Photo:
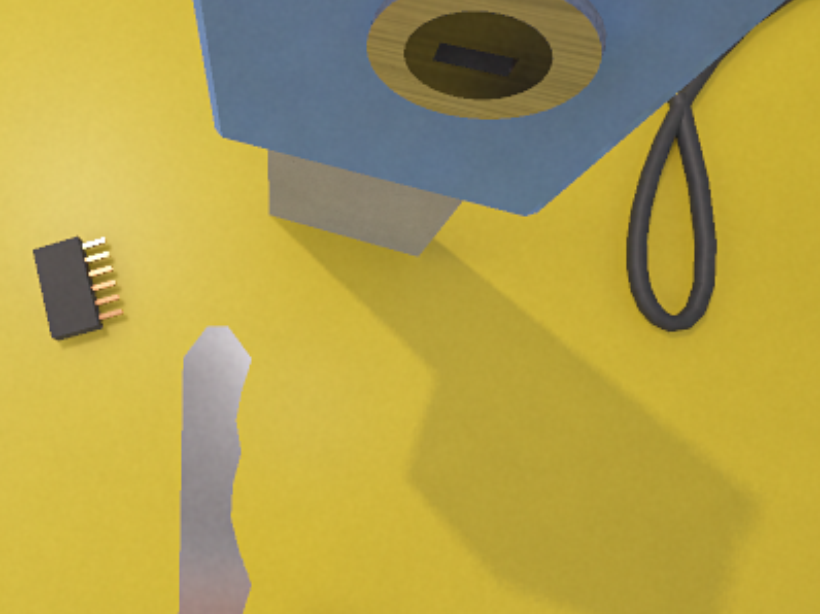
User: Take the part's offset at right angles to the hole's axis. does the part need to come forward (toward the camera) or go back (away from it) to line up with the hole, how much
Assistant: forward, 4.1 mm

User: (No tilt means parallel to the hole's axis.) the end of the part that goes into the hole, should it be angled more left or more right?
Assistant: right

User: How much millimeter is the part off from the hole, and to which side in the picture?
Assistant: 14.4 mm to the left

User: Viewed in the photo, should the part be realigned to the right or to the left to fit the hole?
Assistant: Right

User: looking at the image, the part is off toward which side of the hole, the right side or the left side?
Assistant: the left side
